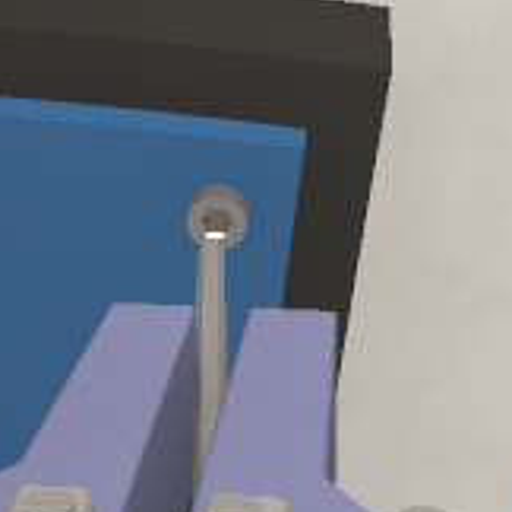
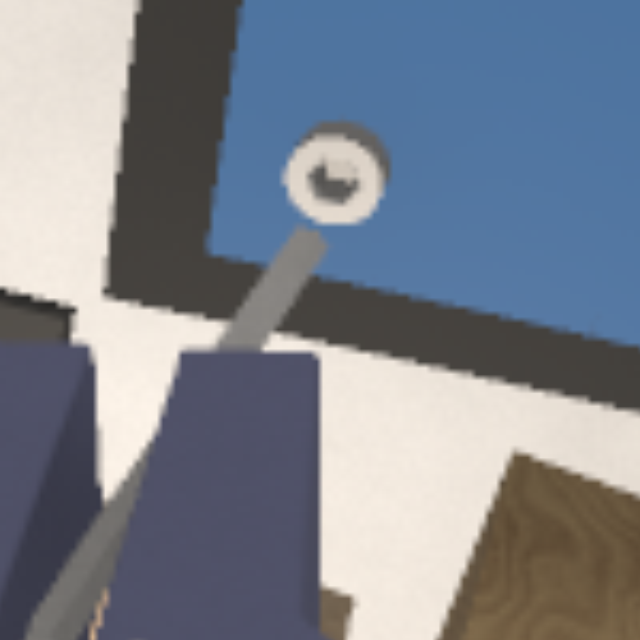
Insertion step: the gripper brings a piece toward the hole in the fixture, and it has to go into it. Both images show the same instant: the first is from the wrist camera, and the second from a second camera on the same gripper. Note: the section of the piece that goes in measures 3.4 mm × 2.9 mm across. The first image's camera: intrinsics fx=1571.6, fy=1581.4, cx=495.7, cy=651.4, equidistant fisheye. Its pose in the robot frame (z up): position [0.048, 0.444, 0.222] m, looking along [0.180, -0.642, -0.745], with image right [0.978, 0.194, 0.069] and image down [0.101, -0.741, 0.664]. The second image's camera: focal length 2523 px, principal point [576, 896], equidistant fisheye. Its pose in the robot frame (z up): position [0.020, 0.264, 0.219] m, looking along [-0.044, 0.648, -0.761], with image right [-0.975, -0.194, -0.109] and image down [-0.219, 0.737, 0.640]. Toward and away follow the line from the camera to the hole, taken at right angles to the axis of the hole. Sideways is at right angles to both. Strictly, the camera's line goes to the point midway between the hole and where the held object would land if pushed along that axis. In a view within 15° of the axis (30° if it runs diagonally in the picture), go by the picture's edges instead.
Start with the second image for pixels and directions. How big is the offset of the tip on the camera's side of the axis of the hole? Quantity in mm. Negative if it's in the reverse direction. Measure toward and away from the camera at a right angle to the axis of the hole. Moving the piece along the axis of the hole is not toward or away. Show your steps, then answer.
The second image: tip at [307, 244], hole at [333, 181]
The first image: tip at [211, 249], hole at [216, 223]
Let g be the gap along the axis, d the offset away from the second image's camera, and s the offset to the right in the second image
s ≈ 0.3 mm
In the second image it looks 5.3 mm out along the axis: 0.45 g + 0.9 d = 5.3
In the first image it looks 3.3 mm out along the axis: 0.45 g - 0.88 d - 0.17 s = 3.3
Solving: g = 9.6 mm, d = 1.1 mm
=> -1.1
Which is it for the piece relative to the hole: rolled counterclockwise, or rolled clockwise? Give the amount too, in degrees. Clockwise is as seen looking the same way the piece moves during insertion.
Can't tell exactly from this view: somewhere between 12 deg clockwise and 20 deg counterclockwise. A closer look or another angle would help.
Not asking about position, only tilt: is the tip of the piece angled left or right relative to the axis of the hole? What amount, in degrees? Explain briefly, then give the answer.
Tip at [307, 244]
50 mm back along its center line: [83, 583]
If it were straight, that would be at [144, 600]
The difference has a component of 63.4 px left
At about 16.46 px/mm, that's 63.4 / 16.46 = 3.9 mm
Its tail end leans asin(3.9 / 50) = 4° that way, so its tip points right
=> 4 deg right
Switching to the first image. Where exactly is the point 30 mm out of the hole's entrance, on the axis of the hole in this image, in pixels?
[195, 339]
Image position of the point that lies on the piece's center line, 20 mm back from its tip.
[210, 331]
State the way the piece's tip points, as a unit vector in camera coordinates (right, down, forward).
[-0.14, -0.67, 0.73]
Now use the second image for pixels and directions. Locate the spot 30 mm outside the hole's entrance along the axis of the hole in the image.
[251, 355]
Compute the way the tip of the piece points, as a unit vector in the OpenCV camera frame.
[0.18, -0.62, 0.76]
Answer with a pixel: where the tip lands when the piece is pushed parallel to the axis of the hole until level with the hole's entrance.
[331, 194]
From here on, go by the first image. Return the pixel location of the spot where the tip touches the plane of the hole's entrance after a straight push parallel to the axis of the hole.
[217, 215]
